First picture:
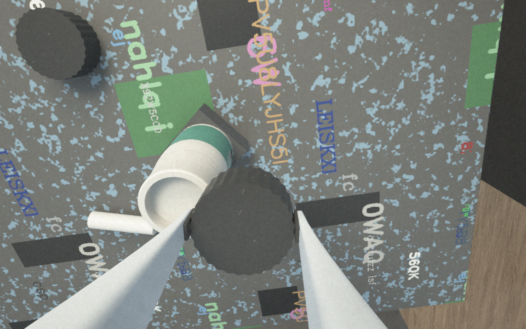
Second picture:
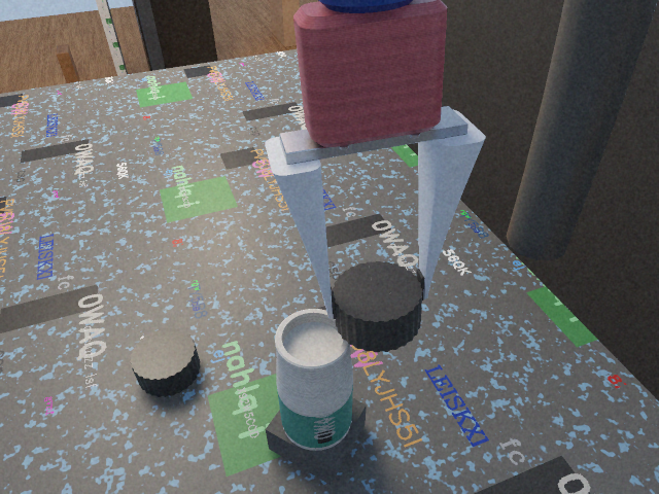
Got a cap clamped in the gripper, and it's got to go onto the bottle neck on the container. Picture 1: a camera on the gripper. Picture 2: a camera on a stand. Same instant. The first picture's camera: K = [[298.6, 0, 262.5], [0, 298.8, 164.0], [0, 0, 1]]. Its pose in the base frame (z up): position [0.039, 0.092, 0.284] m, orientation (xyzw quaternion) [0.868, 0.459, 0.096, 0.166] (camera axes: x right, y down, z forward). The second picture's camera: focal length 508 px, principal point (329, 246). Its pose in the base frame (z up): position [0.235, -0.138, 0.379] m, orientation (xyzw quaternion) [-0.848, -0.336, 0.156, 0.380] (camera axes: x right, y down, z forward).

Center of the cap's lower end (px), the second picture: (377, 319)
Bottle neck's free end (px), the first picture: (177, 206)
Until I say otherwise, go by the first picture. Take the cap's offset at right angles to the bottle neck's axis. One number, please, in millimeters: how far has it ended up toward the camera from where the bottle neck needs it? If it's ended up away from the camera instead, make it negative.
+13.0 mm
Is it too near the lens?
Yes
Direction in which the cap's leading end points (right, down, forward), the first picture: [0.04, -0.30, 0.95]
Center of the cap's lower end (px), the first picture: (246, 208)
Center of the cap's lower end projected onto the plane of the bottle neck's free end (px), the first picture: (246, 205)
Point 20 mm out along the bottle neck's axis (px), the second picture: (311, 315)
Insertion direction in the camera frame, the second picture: [0.01, 0.75, 0.66]
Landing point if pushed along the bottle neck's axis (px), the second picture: (377, 324)
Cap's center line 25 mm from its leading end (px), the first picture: (242, 230)
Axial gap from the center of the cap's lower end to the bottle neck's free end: 4.5 mm
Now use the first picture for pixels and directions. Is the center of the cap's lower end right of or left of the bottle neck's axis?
Right
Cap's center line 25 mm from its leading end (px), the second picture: (377, 290)
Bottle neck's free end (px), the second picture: (312, 336)
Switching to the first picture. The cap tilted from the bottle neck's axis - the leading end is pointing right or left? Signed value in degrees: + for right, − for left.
4
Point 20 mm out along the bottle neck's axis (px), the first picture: (167, 224)
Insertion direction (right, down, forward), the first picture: [-0.01, -0.38, 0.93]
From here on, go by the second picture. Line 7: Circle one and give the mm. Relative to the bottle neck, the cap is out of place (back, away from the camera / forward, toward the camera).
Back, away from the camera, 10.9 mm
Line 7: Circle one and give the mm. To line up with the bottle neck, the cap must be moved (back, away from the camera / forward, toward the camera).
Forward, toward the camera, 10.9 mm
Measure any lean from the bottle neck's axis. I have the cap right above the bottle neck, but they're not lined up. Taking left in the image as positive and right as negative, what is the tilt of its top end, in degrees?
4°
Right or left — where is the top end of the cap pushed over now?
It is pushed over to the left.
